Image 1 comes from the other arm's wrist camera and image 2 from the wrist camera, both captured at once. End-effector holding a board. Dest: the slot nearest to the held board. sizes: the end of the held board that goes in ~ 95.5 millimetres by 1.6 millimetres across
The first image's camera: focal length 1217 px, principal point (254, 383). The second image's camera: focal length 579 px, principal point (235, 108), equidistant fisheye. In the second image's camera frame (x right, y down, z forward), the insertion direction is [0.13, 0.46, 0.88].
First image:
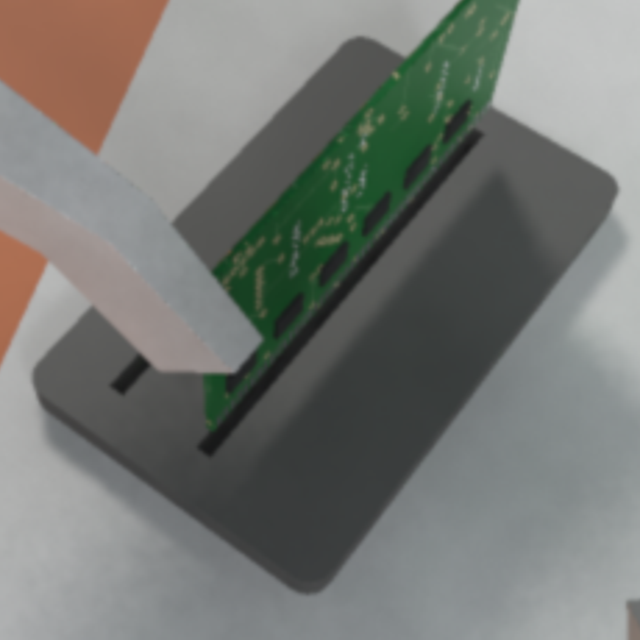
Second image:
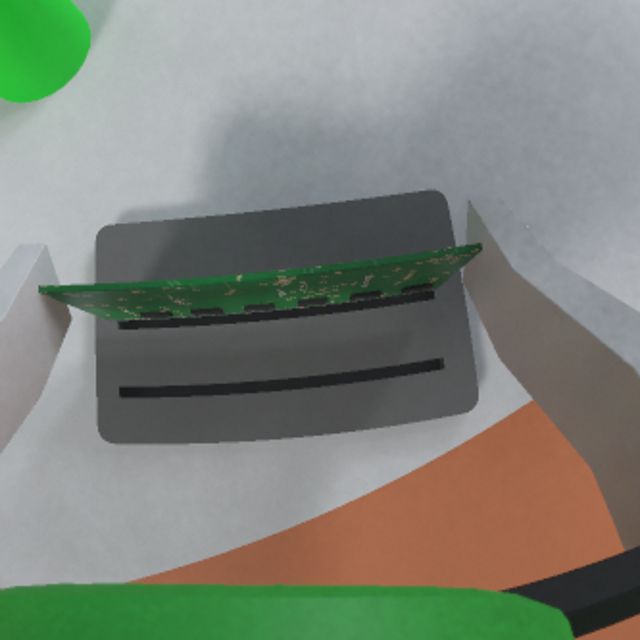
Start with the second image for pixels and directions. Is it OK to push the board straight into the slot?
Yes. It's lined up and straight, so slide it straight in.
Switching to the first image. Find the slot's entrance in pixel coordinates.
(350, 279)
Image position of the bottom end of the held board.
(358, 256)
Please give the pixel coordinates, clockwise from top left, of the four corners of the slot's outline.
(469, 127), (483, 135), (212, 455), (197, 445)
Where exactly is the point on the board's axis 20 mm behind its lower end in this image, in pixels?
(367, 196)
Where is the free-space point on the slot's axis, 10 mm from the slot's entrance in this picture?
(355, 252)
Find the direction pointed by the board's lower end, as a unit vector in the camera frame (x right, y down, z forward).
[-0.01, 0.46, 0.89]
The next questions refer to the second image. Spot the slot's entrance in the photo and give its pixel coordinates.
(274, 314)
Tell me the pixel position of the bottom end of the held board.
(271, 308)
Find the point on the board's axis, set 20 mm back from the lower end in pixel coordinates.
(265, 297)
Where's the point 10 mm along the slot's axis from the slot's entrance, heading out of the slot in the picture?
(272, 309)
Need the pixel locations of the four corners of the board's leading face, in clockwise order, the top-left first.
(118, 315), (426, 285), (427, 291), (118, 320)
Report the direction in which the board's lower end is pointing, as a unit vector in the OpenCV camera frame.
[0.13, 0.46, 0.88]
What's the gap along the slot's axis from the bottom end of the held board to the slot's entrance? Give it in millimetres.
8.8 mm
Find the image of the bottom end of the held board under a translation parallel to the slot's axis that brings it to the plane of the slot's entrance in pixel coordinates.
(273, 312)
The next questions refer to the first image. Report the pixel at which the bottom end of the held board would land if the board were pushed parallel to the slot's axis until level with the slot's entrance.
(354, 280)
